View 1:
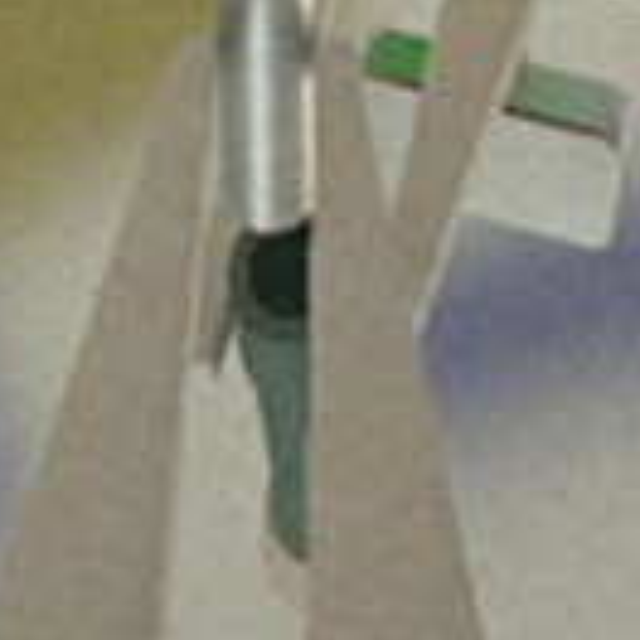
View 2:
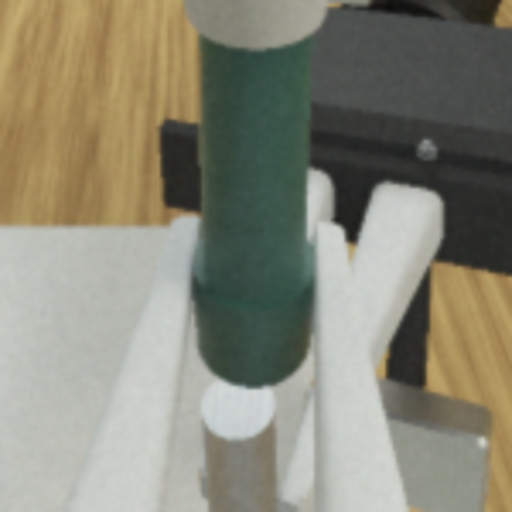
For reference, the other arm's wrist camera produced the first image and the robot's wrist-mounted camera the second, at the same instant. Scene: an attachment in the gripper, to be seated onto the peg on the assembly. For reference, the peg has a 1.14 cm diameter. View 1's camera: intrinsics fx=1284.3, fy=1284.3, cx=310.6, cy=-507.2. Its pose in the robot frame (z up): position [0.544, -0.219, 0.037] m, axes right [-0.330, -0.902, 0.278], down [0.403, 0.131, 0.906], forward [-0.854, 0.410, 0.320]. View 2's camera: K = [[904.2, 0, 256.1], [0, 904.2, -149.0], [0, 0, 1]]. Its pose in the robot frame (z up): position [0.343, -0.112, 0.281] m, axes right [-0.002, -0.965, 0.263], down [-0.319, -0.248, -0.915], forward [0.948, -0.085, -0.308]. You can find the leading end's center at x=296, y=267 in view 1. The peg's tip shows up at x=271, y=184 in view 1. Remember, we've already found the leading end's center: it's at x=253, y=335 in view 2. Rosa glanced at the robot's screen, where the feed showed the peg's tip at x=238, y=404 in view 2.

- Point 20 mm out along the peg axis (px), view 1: x=273, y=293
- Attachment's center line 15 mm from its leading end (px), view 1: x=304, y=334
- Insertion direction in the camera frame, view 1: [0.00, -0.90, -0.43]
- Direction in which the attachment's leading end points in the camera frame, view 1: [-0.07, -0.87, -0.49]
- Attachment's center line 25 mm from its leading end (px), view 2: x=254, y=209
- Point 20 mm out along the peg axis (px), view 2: x=232, y=303
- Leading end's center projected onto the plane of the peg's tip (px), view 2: x=256, y=407
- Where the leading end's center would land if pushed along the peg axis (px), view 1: x=295, y=189

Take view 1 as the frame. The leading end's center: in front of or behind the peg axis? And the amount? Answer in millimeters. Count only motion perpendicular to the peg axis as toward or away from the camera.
0.6 mm in front

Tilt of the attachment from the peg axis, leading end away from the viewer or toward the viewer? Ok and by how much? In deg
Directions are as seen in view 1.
4° toward

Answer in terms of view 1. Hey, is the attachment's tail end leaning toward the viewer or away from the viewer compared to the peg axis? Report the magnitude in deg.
4° away

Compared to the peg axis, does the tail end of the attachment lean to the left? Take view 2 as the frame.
No

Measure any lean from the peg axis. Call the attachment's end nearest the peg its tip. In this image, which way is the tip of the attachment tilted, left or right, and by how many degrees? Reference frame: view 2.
Left, 2 degrees

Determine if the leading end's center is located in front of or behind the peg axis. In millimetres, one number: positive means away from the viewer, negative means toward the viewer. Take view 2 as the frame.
-0.6

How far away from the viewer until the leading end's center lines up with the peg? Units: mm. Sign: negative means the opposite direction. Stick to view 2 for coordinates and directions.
0.6

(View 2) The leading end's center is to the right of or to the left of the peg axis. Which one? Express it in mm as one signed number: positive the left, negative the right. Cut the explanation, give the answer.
-2.9

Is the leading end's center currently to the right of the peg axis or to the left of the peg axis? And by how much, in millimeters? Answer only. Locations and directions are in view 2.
2.9 mm right
